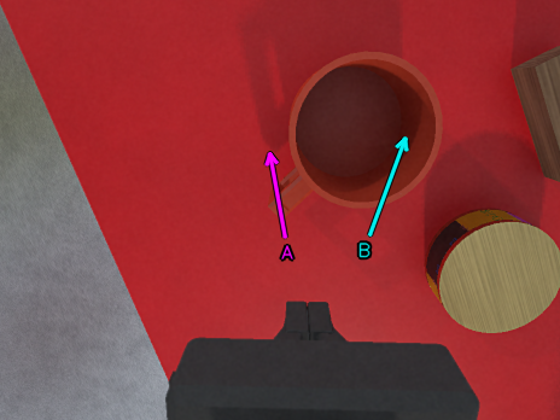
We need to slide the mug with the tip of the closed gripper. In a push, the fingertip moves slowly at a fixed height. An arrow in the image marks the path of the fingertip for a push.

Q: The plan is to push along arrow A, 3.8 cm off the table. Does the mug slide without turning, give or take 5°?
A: No.
